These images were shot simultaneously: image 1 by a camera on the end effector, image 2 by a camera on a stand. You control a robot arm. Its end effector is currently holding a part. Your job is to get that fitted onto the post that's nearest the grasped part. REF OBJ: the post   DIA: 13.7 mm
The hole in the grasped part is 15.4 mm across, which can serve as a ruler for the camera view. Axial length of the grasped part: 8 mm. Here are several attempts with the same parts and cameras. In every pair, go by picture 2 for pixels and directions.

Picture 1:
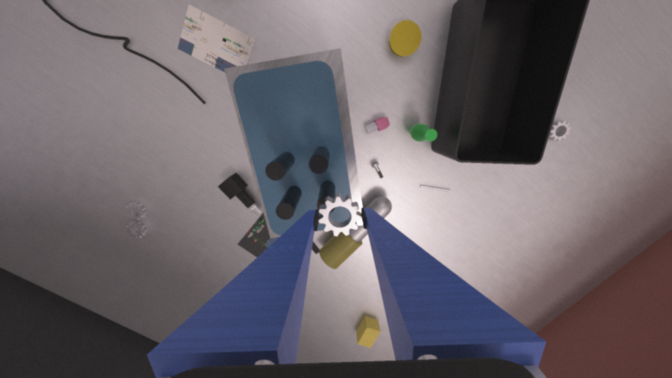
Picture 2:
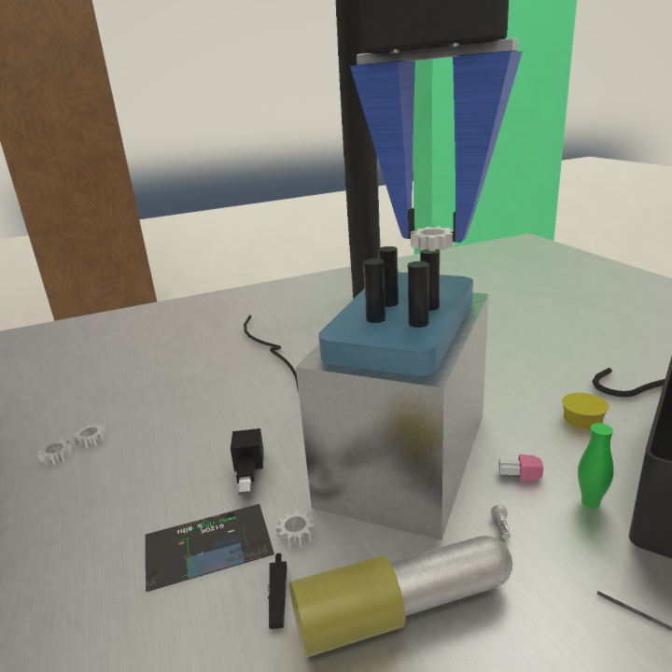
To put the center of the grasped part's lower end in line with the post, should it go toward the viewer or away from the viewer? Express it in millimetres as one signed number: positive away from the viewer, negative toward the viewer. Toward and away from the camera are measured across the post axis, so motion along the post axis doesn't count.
3
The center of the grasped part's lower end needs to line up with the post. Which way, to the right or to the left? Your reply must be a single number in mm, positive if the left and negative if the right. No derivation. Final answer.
9
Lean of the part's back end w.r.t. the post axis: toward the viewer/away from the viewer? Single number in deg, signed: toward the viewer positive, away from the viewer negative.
0

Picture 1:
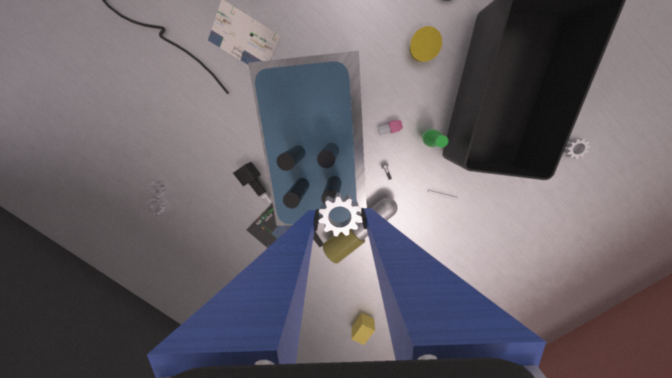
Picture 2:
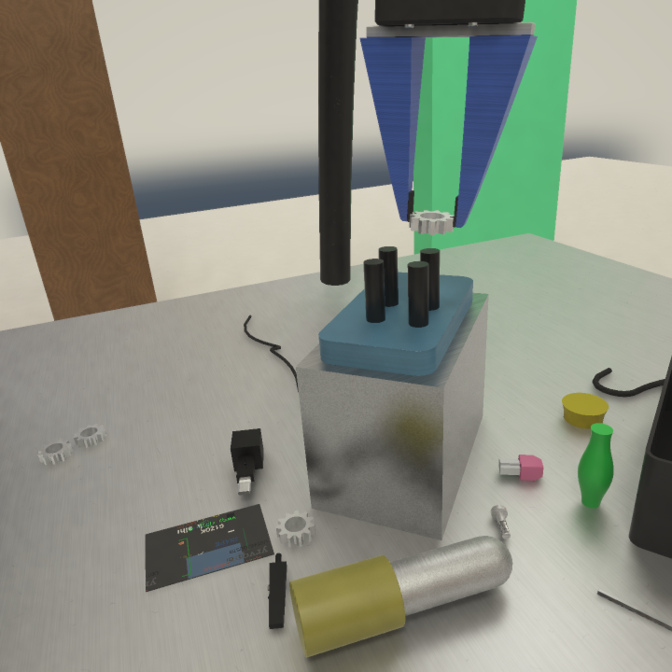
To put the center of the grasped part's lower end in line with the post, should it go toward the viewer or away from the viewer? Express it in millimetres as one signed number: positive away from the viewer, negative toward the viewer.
3
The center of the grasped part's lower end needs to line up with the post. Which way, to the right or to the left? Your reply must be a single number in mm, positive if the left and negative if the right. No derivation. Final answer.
8
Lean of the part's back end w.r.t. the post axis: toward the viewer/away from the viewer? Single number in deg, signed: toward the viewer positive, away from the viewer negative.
2

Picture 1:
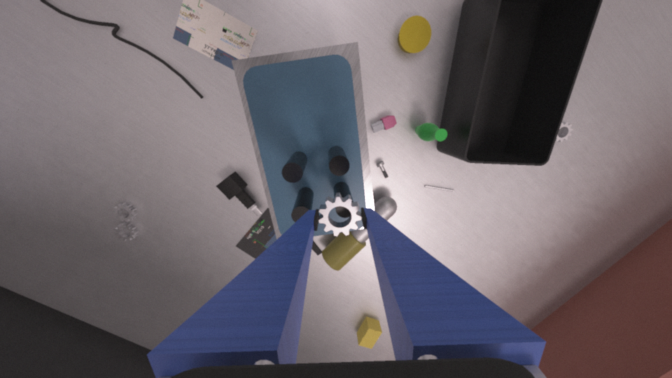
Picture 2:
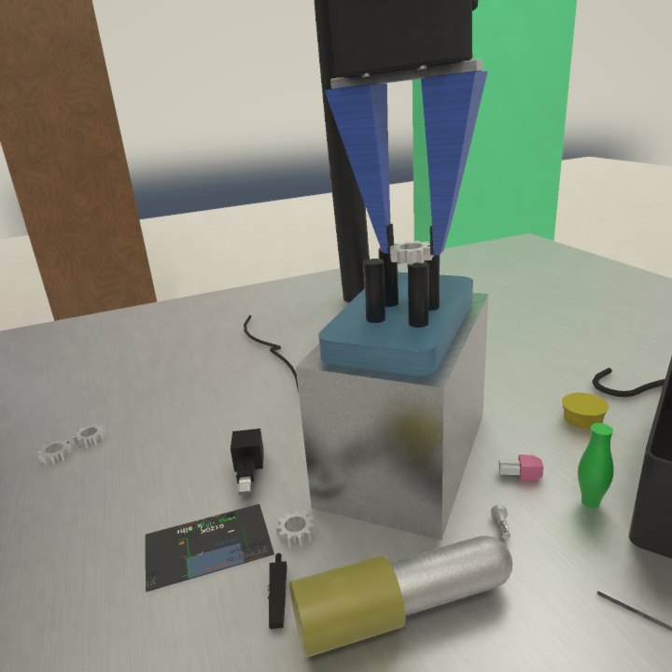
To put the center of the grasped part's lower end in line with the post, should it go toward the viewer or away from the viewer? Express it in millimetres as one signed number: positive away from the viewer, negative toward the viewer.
-1
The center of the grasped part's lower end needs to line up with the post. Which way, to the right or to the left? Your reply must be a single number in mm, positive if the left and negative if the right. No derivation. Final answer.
-4
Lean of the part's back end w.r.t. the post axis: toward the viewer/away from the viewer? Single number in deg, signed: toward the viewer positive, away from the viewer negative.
-1

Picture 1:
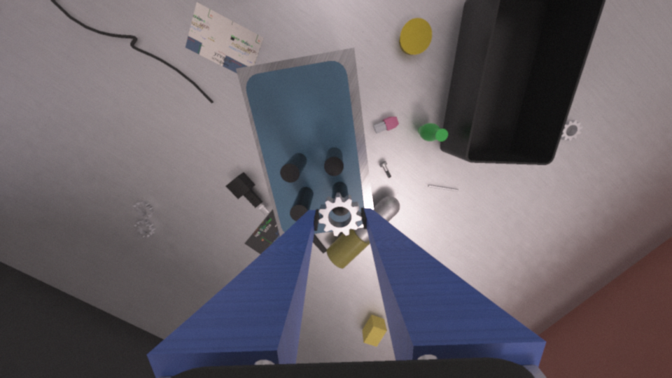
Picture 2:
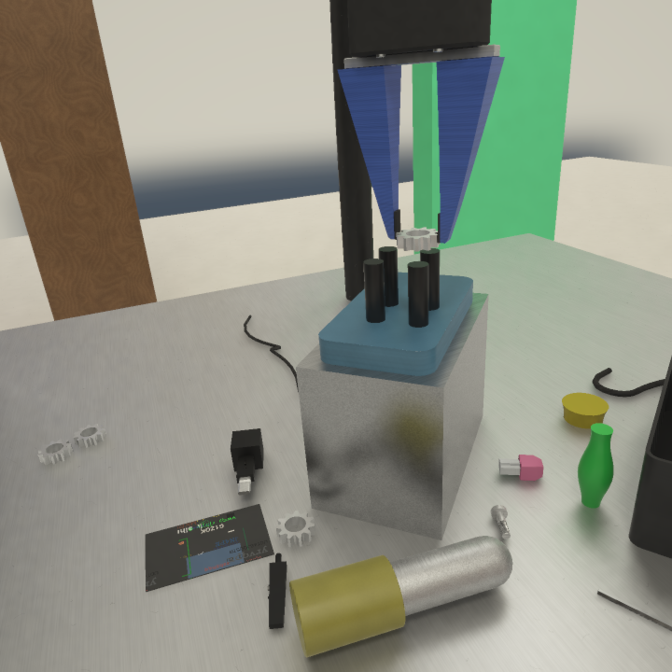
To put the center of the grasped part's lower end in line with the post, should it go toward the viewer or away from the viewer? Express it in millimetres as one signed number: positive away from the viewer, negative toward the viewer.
-2
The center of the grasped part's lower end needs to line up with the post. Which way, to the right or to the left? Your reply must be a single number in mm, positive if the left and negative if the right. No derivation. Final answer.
0
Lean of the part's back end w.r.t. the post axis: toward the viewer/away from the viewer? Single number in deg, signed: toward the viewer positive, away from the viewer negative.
1
